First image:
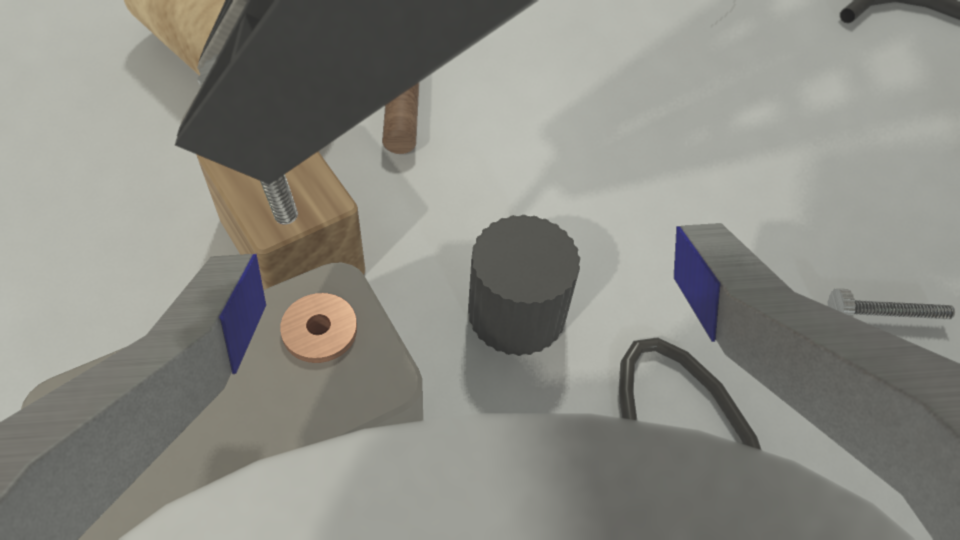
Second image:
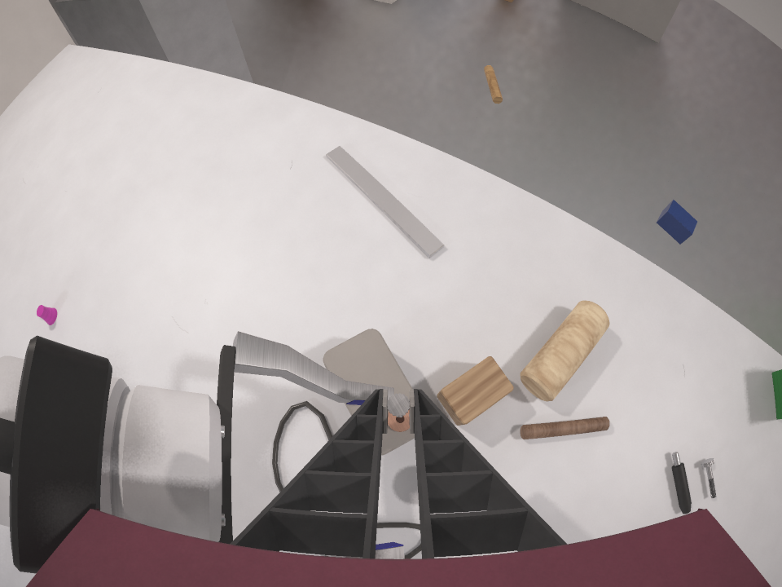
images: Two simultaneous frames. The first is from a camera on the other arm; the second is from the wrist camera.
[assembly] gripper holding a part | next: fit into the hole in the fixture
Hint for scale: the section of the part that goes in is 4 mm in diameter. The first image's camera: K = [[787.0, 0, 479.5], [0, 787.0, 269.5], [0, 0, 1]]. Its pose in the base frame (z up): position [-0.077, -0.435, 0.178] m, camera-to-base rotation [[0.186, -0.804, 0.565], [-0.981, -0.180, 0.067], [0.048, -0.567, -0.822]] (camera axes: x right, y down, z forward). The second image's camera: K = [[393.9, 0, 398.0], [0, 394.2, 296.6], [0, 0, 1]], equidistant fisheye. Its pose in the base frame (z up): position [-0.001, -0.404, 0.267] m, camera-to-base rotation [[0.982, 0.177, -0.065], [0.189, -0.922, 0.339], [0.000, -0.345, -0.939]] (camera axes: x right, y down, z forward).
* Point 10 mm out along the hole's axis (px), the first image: (312, 298)
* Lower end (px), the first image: (286, 215)
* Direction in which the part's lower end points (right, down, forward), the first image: [0.01, 0.55, 0.84]

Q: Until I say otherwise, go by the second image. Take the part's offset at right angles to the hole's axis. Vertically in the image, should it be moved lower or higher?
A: Lower
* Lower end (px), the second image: (400, 413)
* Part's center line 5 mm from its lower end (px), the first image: (279, 196)

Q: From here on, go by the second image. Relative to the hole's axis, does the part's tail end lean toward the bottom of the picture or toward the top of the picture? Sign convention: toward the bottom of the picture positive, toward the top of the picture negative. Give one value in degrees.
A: -3.6

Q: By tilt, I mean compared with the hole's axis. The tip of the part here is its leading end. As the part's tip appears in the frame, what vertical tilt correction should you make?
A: Tip tilted up
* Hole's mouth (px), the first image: (318, 324)
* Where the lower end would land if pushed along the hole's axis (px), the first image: (313, 325)
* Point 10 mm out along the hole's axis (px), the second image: (400, 417)
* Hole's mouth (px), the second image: (400, 418)
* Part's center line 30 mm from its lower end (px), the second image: (398, 404)
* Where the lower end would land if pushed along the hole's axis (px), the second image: (399, 417)

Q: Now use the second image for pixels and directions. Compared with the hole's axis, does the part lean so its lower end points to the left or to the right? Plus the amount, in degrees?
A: Right, 1.4°

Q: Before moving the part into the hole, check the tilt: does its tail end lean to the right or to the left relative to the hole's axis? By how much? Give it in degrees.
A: Left, 1.4°
